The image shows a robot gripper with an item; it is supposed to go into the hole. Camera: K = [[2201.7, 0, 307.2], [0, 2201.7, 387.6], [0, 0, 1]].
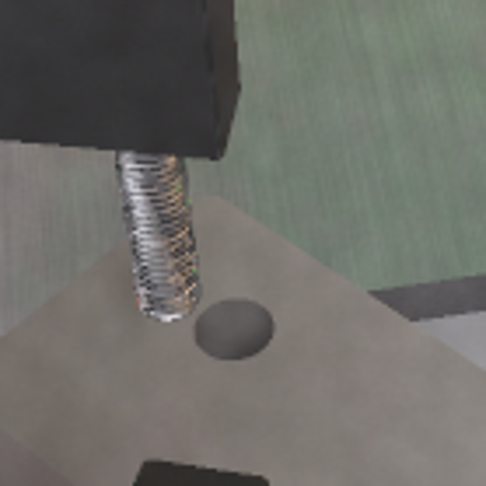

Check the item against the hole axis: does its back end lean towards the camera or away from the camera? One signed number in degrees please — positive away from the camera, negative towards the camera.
-1

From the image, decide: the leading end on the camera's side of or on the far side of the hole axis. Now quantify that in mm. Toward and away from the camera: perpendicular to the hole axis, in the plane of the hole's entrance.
1.1 mm to the camera's side

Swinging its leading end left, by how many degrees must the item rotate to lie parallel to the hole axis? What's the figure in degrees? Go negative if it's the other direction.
-2
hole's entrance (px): (234, 329)
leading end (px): (169, 297)
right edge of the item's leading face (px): (200, 292)
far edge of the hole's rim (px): (228, 299)
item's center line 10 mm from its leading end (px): (156, 207)
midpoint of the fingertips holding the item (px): (96, 5)
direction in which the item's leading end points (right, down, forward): [0.04, 0.61, 0.79]
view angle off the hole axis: 40°
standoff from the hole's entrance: 6.2 mm
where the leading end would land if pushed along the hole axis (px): (178, 349)
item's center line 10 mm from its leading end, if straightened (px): (152, 205)
